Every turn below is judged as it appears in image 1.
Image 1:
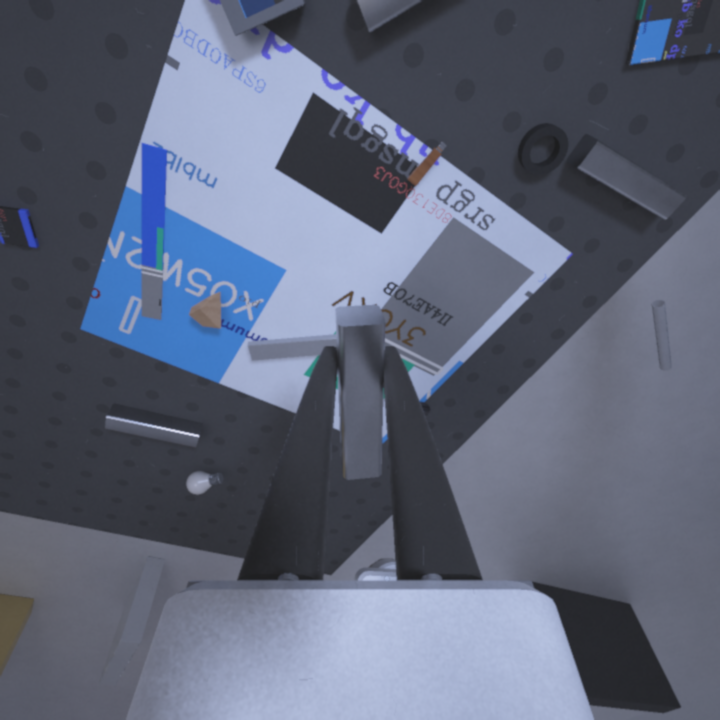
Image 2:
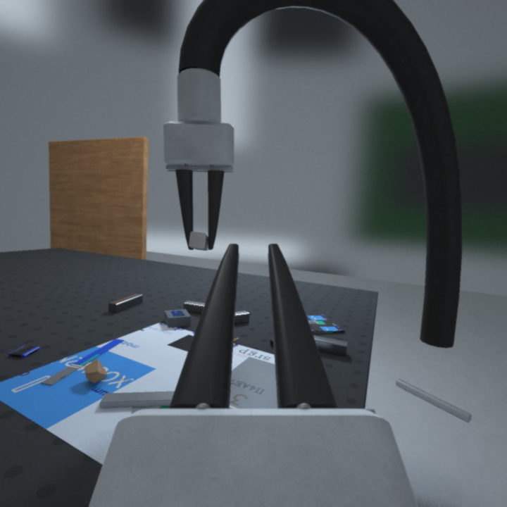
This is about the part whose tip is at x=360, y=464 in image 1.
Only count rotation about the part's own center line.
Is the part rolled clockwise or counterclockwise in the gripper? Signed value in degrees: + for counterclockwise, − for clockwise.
7
